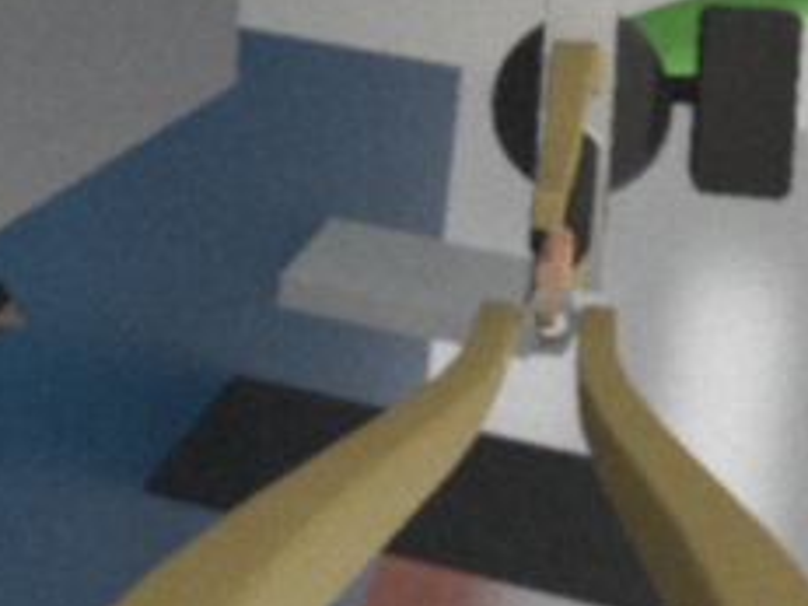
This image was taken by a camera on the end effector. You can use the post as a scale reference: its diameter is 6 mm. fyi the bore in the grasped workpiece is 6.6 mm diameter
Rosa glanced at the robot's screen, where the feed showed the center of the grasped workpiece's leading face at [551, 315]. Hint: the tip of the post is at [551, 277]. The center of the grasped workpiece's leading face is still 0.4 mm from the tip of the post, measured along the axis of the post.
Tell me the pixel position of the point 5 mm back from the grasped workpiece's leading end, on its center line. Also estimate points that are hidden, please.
[547, 327]

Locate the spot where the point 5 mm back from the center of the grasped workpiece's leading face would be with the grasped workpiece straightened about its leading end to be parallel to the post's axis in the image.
[548, 327]

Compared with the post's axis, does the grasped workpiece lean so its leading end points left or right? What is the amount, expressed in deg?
Can't tell exactly from this view: probably between 15.0° left and 14.0° right. I'd look again from closer, or from another side.

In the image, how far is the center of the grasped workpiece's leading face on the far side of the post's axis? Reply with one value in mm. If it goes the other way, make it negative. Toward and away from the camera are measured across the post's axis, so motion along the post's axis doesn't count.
6

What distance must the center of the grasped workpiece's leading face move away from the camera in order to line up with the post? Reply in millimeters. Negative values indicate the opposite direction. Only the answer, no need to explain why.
-6

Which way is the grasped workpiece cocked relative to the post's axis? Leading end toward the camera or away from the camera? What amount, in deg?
Unclear from this view: somewhere between 18.0° toward and 10.0° away. A closer look or another angle would help.

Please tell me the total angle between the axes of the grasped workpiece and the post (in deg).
2.7°
